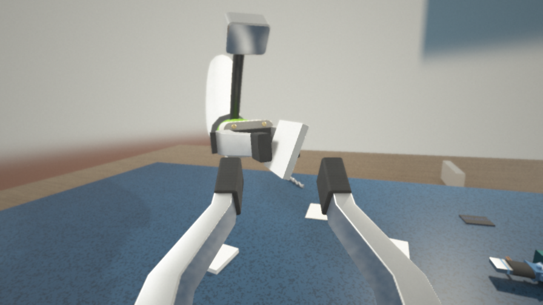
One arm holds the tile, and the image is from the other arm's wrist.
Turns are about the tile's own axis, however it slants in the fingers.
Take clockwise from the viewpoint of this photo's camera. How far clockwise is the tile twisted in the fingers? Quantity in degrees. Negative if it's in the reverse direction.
24
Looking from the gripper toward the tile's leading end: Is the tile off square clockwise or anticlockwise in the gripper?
Anticlockwise
